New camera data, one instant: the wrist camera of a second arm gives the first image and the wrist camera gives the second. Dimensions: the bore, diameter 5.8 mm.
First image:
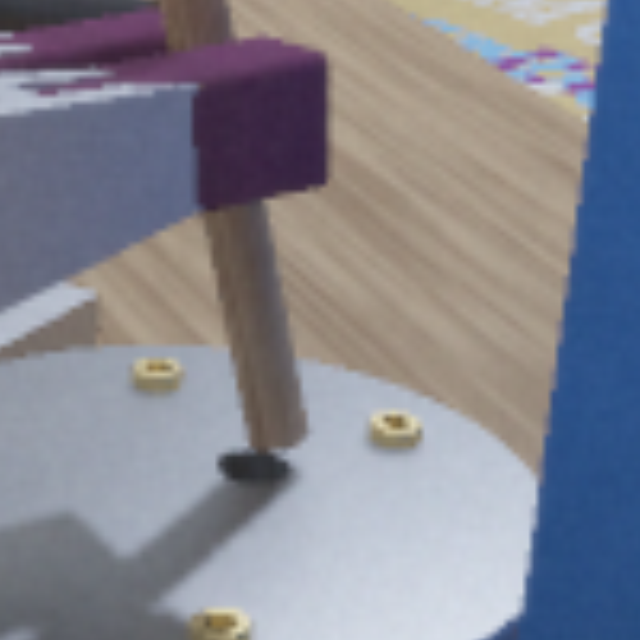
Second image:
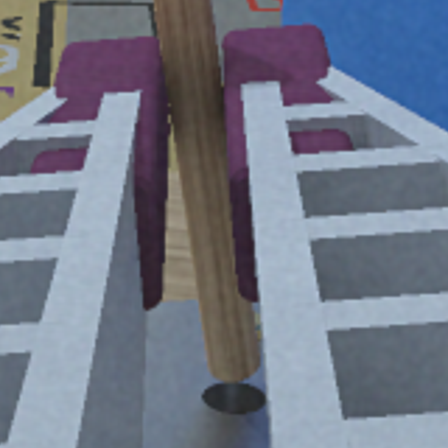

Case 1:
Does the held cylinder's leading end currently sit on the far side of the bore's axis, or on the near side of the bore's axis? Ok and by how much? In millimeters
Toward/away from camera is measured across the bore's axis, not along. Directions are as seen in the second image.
2.3 mm to the far side
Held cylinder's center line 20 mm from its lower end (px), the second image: (207, 173)

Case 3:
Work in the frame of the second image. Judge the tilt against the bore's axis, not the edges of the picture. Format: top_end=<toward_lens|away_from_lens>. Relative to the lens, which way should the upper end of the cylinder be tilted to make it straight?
top_end=away_from_lens

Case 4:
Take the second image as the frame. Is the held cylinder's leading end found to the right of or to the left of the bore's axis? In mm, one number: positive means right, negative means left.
-0.1
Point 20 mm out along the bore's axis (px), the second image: (244, 181)
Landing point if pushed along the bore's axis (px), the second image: (233, 384)

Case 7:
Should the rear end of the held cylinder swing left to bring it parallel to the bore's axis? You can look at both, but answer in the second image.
No

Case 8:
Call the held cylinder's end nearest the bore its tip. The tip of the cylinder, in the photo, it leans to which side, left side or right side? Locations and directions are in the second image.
right
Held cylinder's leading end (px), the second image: (234, 366)
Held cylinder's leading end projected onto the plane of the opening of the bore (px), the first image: (277, 460)
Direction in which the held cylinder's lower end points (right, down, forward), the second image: [0.13, 0.94, 0.31]
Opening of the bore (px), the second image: (234, 397)
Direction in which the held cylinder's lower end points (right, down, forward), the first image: [0.22, 0.88, 0.42]
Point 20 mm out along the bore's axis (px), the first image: (270, 223)
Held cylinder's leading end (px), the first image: (279, 440)
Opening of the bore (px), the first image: (253, 466)
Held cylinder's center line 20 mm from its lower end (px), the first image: (232, 197)

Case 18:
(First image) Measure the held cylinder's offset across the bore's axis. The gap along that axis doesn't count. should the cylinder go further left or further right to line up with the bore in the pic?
further left

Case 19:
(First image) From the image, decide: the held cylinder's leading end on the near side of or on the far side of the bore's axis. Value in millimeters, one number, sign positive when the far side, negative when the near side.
1.4

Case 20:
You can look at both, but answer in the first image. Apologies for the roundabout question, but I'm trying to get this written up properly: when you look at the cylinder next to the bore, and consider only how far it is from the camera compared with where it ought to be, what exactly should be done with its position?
Move it closer to the camera
